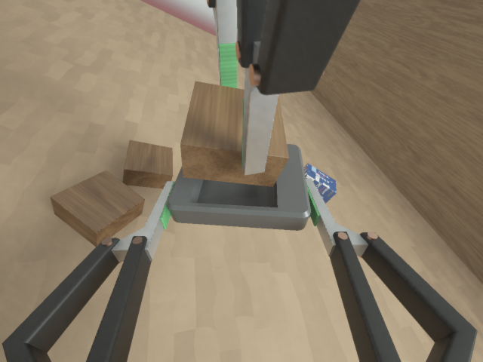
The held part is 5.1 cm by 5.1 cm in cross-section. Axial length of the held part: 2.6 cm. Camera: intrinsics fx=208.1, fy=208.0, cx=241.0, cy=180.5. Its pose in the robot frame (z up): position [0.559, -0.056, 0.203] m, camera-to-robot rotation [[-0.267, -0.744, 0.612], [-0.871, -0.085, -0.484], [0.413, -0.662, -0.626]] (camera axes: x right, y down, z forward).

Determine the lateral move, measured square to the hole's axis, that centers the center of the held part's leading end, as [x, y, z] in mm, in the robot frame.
[-6.4, -1.4, 1.2]
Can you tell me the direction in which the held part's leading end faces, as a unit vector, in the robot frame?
[0.13, -0.28, -0.95]
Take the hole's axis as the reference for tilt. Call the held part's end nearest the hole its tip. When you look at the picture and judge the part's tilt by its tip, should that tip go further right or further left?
The tip should go further right.
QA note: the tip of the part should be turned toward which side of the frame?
Right
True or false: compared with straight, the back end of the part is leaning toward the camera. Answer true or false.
true
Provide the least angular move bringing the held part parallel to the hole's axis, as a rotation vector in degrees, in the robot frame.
[-9, 11, -4]
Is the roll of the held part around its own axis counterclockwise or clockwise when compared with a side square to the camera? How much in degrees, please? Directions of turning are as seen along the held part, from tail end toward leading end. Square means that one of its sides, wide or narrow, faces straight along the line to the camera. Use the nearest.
counterclockwise, 6°
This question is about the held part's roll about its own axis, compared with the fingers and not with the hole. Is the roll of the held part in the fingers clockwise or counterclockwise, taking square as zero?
clockwise
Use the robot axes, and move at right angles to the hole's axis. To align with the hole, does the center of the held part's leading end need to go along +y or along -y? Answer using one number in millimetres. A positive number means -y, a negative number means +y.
1.4
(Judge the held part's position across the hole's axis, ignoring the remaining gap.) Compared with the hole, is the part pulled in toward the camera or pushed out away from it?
Pushed out
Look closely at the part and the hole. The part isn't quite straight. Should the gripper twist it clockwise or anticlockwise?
clockwise
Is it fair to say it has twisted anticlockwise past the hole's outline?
Yes
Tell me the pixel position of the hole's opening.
[237, 173]
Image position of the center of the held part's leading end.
[230, 149]
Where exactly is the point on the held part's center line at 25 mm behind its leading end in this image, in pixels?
[237, 117]
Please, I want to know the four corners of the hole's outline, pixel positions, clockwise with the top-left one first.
[206, 148], [275, 150], [277, 207], [188, 202]
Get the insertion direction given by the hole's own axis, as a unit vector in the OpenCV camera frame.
[0.02, 0.69, 0.73]
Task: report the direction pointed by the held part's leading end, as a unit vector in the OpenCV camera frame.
[-0.18, 0.56, 0.81]
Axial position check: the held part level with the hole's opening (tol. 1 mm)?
no
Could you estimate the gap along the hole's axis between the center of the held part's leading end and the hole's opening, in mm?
16.1 mm
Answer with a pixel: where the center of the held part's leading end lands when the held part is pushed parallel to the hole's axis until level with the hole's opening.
[232, 167]
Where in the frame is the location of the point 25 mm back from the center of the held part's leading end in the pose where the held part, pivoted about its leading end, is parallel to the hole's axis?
[228, 112]
